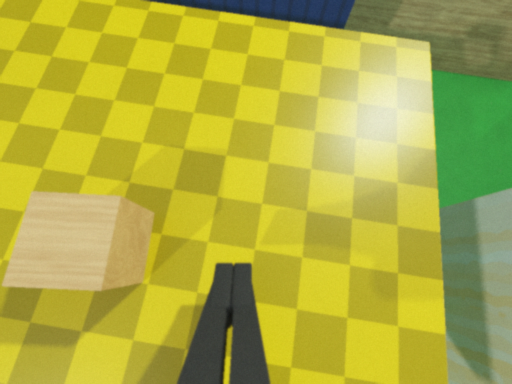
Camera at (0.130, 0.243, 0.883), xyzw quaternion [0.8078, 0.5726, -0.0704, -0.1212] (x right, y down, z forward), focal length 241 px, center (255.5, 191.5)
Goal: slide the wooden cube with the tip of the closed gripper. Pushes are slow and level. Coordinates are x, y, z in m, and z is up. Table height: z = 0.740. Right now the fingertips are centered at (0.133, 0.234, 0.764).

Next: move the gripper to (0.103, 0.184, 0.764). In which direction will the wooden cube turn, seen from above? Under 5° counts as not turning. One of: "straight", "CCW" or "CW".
straight
